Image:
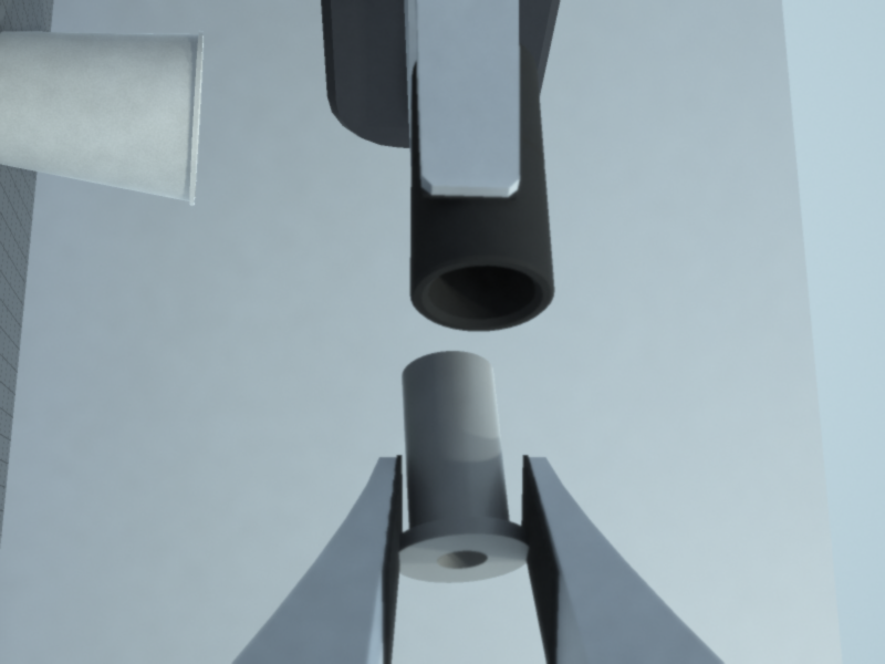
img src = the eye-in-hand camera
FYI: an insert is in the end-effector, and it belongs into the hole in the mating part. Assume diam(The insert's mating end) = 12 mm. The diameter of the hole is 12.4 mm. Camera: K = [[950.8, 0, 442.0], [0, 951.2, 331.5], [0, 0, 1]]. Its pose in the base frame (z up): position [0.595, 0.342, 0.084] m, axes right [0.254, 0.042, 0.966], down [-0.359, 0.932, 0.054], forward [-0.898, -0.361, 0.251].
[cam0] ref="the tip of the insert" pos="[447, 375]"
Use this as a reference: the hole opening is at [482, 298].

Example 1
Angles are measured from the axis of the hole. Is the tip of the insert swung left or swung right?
It's swung left.

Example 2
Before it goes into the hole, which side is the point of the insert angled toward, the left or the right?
It's angled toward the left.

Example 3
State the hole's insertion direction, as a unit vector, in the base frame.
[-0.12, -0.99, 0.06]

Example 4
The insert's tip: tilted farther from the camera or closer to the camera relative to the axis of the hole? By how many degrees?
4 degrees farther

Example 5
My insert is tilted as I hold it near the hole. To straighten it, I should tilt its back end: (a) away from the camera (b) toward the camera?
a

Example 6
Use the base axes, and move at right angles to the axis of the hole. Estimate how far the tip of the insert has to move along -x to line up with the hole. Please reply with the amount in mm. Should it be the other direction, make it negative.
-17

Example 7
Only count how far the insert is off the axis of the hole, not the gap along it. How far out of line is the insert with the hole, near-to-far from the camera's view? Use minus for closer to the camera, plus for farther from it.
+17 mm

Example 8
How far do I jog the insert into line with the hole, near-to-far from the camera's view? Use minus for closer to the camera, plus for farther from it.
-17 mm

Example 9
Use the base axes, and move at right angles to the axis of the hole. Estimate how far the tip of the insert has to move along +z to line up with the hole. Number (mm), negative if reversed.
0

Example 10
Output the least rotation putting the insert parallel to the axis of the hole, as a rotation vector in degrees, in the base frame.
[-2, 1, 5]

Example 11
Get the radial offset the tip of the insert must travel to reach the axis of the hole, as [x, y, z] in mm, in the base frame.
[17.0, -2.1, -0.3]

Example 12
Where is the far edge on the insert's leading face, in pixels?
[448, 397]

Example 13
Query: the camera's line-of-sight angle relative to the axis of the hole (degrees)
59

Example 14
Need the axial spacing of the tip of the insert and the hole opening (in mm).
2

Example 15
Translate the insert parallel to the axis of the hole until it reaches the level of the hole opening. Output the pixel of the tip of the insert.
[447, 364]

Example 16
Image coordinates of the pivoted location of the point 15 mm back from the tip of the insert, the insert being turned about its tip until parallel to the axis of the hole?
[449, 485]
